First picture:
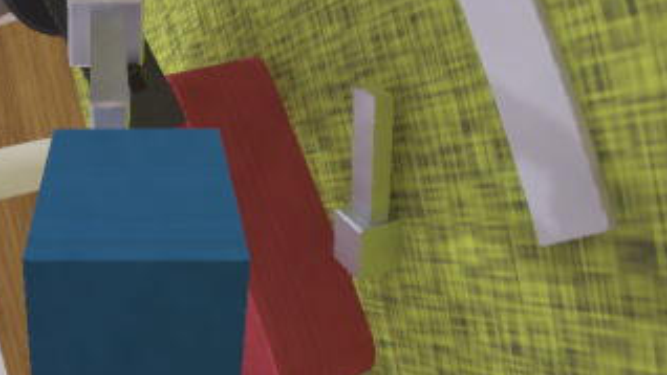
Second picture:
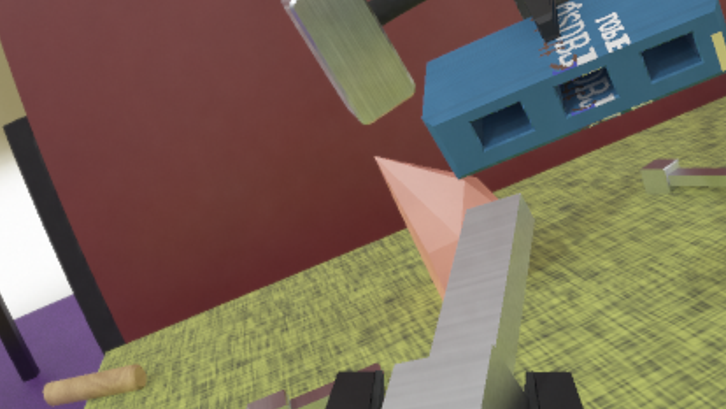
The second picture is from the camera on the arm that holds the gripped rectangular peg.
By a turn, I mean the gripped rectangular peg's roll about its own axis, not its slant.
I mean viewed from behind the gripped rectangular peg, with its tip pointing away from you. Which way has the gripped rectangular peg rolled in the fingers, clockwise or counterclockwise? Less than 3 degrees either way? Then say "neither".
Counterclockwise
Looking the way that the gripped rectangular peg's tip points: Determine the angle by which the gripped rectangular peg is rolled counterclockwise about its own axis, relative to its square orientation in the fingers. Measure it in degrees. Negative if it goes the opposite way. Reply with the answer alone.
+27
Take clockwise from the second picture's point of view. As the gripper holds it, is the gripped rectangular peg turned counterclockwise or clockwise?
Counterclockwise
